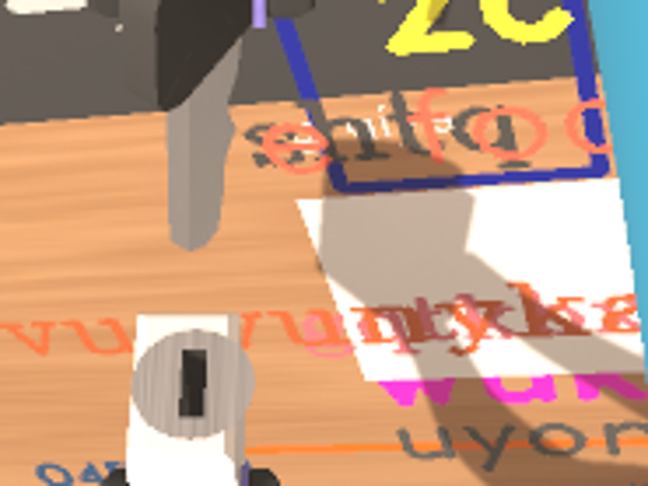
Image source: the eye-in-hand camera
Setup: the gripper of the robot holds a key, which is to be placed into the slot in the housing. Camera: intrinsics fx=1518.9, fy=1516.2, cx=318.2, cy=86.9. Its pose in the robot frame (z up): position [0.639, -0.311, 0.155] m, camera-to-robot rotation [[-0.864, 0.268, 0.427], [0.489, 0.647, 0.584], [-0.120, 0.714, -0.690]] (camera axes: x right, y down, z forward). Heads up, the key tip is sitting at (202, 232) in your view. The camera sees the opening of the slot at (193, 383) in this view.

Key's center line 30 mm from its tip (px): (204, 55)
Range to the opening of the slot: 18.2 cm
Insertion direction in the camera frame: [-0.01, 0.64, 0.77]
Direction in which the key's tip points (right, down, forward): [-0.07, 0.60, 0.80]
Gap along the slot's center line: 27.1 mm
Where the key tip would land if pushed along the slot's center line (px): (213, 360)
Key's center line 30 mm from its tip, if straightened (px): (186, 43)
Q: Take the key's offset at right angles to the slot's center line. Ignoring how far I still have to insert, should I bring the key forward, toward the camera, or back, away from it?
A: I should bring it forward.
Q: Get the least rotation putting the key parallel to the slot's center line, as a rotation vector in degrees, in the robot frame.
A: [2, -1, 3]
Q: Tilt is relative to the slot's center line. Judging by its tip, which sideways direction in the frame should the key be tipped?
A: Right
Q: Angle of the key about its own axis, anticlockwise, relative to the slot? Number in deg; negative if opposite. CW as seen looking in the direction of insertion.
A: -31.8
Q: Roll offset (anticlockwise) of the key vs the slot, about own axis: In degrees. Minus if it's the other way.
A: -31.8
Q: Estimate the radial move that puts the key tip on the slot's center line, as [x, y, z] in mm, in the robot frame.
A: [1.7, -0.7, 3.2]
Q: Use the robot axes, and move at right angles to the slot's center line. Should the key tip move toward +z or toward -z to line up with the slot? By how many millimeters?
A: +z, 3.2 mm
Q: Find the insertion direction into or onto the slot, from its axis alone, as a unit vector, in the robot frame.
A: [0.51, 0.86, -0.07]
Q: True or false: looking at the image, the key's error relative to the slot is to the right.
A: True
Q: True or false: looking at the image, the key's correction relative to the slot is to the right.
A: False
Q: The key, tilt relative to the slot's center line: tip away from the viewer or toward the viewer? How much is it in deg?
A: Away, 2.9 degrees
